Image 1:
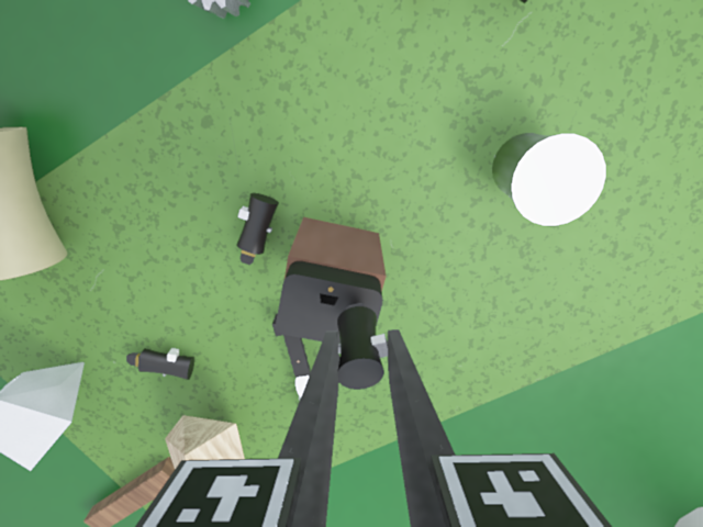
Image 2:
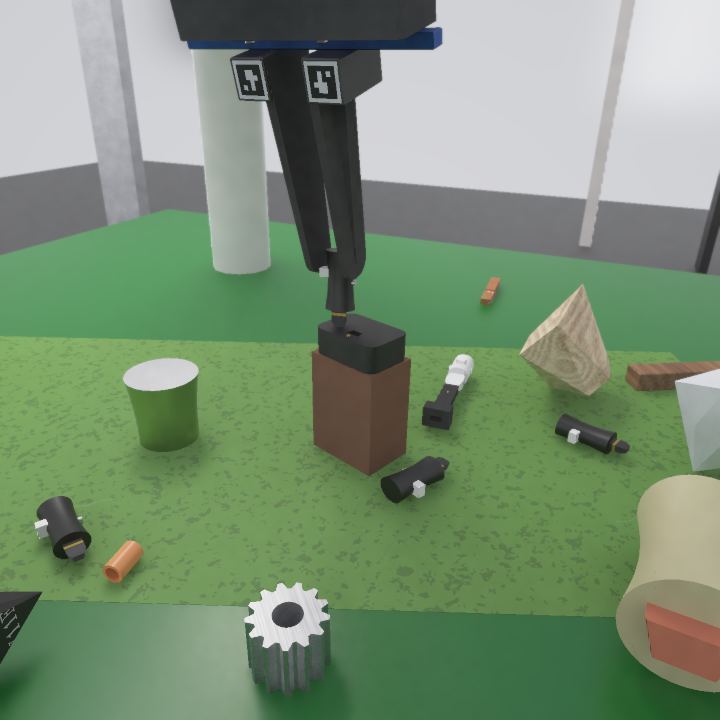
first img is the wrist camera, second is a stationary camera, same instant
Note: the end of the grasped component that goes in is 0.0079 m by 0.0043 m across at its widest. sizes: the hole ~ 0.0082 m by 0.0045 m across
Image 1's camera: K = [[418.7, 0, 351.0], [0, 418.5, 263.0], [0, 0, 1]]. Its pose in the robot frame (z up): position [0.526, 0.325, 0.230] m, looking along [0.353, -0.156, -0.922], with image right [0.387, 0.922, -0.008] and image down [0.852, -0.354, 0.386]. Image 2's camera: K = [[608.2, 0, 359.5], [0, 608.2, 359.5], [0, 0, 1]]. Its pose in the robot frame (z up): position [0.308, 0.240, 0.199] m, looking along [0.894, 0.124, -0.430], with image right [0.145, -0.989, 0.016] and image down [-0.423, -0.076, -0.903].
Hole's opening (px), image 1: (328, 299)
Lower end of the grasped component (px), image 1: (355, 306)
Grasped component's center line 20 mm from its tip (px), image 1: (357, 336)
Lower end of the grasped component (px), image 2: (339, 326)
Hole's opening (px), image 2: (355, 333)
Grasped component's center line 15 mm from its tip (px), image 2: (340, 298)
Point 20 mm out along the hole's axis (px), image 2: (355, 296)
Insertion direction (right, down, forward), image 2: [-0.02, 0.90, 0.43]
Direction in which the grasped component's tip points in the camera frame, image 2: [-0.03, 0.94, 0.34]
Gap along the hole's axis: 0 mm
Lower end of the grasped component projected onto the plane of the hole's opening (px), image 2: (339, 326)
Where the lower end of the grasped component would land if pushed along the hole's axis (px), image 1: (355, 306)
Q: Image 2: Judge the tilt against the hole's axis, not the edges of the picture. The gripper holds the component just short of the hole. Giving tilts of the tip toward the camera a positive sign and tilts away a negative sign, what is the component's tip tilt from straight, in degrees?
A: +5°
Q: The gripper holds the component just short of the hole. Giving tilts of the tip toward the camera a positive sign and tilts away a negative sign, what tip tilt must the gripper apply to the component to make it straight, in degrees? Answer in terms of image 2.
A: -5°
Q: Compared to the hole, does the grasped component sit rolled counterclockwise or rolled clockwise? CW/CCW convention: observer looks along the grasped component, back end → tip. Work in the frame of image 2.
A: Counterclockwise
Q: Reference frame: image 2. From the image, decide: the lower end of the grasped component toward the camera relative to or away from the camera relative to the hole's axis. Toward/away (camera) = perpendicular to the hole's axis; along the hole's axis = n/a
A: Away
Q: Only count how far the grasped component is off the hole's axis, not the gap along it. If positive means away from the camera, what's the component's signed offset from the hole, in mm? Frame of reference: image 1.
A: +2 mm
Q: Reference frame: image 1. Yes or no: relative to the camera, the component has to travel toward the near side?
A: Yes
